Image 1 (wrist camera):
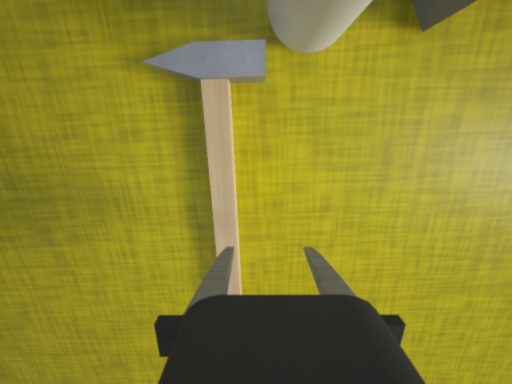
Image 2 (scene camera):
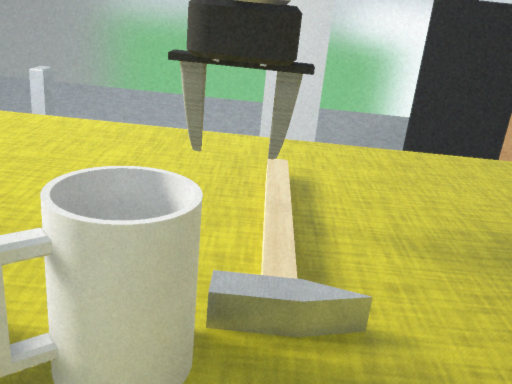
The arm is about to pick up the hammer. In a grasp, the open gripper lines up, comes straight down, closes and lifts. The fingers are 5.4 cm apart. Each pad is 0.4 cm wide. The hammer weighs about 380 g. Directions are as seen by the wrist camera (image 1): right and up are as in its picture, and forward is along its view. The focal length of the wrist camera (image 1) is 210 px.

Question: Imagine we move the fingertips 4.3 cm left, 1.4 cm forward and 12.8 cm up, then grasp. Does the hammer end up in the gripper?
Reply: Yes
